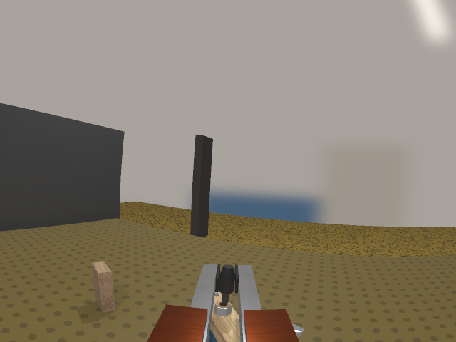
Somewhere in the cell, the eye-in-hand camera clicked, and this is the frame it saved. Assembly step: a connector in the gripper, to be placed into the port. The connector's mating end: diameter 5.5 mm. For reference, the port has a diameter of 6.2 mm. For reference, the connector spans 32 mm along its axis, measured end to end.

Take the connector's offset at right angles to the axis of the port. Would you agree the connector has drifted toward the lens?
No
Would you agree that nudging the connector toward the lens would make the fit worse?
No
